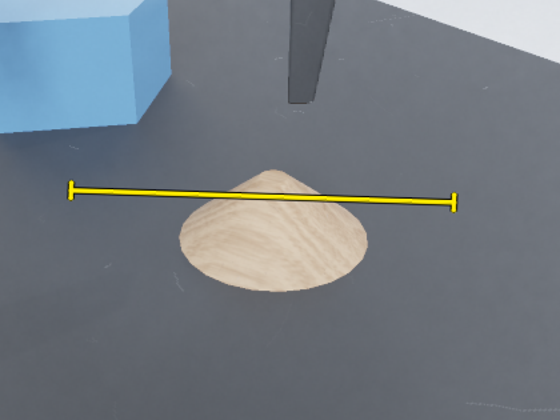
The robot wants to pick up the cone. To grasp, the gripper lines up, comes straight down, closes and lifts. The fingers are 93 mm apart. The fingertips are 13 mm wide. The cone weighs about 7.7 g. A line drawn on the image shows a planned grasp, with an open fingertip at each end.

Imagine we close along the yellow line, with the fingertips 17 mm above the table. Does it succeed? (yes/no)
no
